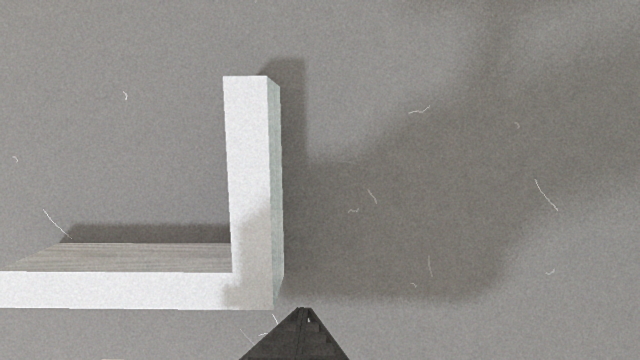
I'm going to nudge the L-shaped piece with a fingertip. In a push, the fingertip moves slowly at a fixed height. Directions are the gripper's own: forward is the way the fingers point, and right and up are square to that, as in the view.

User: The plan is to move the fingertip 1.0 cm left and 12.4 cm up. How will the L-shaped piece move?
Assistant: It slides along with almost no turn.
